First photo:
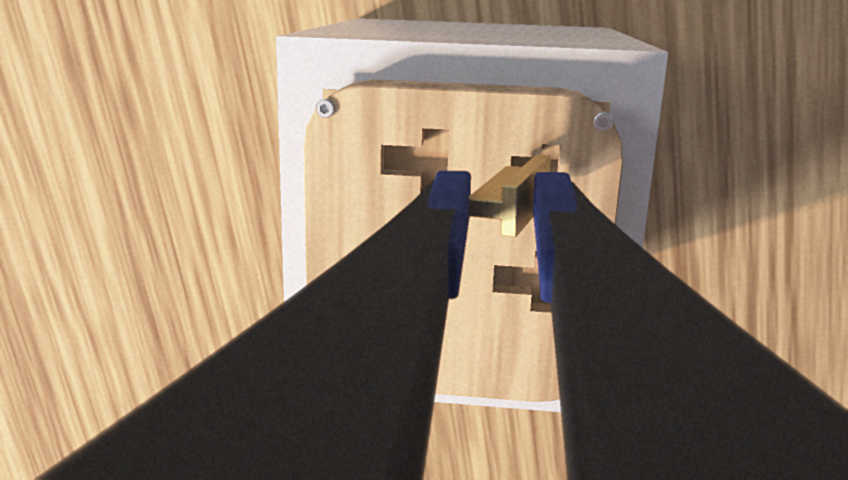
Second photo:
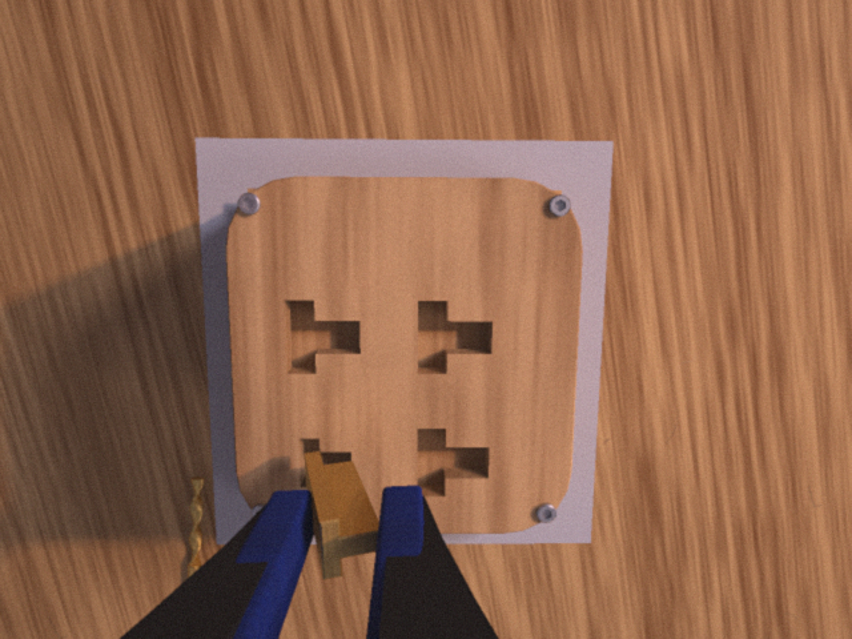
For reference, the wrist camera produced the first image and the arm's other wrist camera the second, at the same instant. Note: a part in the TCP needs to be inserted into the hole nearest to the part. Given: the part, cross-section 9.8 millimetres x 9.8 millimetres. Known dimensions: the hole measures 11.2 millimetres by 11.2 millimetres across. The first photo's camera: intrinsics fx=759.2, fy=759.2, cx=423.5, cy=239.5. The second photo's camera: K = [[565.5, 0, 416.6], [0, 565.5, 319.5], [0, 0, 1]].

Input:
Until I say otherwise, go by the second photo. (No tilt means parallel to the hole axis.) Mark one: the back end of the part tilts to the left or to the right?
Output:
right
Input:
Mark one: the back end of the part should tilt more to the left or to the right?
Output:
left
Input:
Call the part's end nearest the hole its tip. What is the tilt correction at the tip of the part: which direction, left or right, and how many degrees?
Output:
Right, 14°
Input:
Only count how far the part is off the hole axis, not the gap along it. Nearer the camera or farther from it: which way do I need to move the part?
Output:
Farther from it.
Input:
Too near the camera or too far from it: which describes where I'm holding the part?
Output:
Too near the camera.
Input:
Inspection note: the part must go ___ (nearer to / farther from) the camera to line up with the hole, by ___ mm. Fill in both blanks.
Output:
Farther from, 1.0 mm
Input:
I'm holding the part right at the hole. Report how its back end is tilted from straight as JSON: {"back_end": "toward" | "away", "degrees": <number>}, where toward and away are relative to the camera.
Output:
{"back_end": "toward", "degrees": 5}
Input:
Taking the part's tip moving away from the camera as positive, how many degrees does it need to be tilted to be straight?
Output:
-5°
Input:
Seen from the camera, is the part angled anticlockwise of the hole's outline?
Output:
Yes
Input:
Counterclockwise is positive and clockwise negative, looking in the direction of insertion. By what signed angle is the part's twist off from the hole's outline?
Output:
+2°
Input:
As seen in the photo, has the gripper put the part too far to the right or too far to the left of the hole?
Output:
It has put it too far to the right.
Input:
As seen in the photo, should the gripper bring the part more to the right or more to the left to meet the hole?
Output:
It should bring it more to the left.
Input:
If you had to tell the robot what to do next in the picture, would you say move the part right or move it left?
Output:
I'd say move it left.
